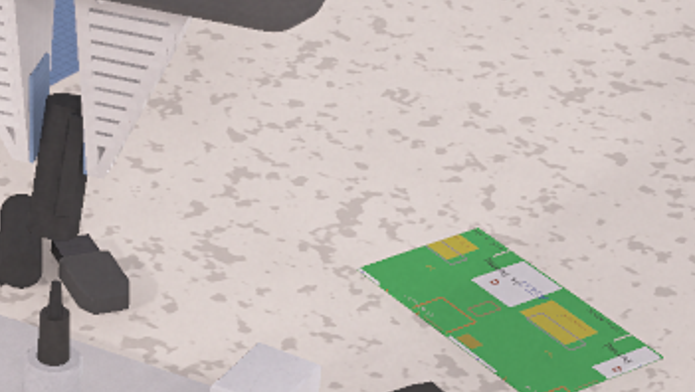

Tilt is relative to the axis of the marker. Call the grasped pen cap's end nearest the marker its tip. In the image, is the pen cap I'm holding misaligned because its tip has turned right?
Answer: No
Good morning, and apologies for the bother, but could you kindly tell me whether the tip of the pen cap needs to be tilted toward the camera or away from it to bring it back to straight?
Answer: Away
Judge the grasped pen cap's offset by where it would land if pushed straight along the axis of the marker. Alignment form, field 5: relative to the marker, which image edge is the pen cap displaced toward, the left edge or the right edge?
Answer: Left edge
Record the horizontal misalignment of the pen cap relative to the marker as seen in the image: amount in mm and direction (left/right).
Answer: 1.4 mm left
